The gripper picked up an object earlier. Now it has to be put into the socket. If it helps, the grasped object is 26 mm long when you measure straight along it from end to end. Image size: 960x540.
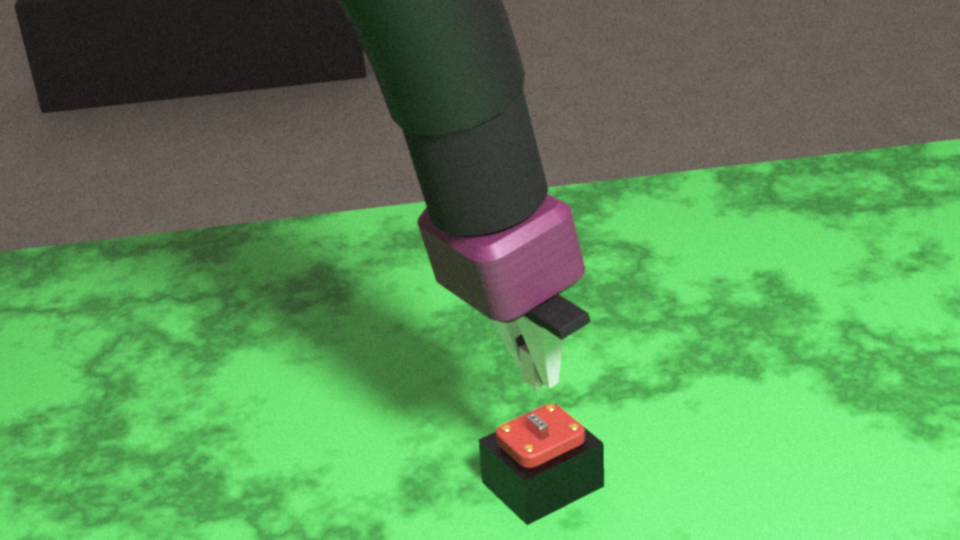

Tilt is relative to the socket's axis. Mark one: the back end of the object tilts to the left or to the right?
left
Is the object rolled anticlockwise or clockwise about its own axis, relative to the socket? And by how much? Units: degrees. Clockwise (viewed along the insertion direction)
0 degrees
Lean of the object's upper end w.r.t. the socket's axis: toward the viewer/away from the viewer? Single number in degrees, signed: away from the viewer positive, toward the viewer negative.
3
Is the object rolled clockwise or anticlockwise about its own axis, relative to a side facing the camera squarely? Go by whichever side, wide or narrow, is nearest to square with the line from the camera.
anticlockwise
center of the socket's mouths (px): [537, 420]
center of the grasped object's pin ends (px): [534, 394]
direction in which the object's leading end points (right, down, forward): [0.10, 0.88, 0.47]
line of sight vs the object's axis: 56 degrees
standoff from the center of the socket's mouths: 15 mm
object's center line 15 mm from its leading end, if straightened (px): [532, 369]
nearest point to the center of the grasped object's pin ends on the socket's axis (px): [535, 395]
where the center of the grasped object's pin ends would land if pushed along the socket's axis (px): [535, 419]
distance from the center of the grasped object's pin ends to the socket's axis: 1 mm
